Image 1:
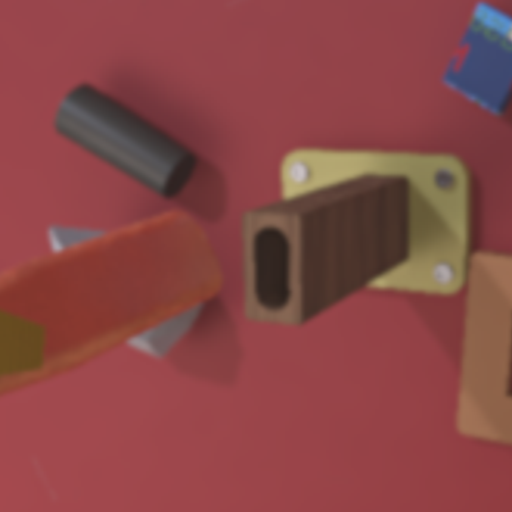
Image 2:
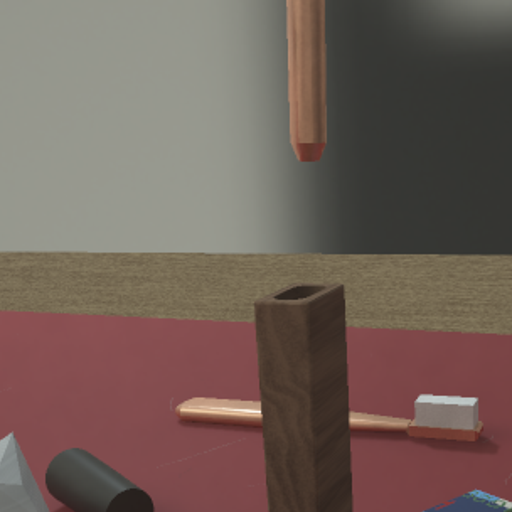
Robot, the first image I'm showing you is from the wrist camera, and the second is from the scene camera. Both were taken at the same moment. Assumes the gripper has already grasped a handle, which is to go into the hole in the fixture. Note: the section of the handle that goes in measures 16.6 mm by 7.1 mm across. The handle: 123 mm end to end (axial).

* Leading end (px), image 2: [308, 160]
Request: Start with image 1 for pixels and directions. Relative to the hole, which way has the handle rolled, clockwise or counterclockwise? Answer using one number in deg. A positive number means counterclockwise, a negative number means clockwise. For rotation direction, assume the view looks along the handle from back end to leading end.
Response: 29
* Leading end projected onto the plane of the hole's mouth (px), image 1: [269, 224]
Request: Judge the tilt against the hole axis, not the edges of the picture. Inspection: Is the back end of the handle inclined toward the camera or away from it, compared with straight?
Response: The back end is inclined 2° toward the camera.
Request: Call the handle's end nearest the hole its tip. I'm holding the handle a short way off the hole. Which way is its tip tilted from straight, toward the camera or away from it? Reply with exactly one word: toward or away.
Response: away
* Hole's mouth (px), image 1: [271, 268]
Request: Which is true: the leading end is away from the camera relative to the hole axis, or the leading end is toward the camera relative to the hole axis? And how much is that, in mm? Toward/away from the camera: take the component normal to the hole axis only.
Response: Toward, 3.4 mm
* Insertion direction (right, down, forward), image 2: [0.06, 0.95, 0.30]
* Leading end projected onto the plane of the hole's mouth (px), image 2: [314, 284]
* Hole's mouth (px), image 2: [300, 292]
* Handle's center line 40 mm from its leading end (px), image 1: [75, 304]
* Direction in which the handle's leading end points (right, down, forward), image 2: [0.04, 0.95, 0.32]
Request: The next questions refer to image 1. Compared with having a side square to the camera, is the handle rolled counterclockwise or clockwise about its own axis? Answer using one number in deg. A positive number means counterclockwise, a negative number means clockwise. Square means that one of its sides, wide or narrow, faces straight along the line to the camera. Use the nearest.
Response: 6
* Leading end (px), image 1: [201, 249]
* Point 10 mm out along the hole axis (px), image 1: [250, 278]
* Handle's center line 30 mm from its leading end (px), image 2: [305, 15]
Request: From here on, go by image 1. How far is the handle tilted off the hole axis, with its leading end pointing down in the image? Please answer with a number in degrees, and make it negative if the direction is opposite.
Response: -1
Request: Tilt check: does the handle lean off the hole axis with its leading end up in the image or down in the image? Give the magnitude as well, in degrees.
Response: Up, 1°
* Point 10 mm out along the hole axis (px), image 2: [297, 247]
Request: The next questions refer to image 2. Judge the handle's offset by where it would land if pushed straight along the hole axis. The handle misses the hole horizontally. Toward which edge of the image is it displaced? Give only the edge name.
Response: right
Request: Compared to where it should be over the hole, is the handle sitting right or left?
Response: right
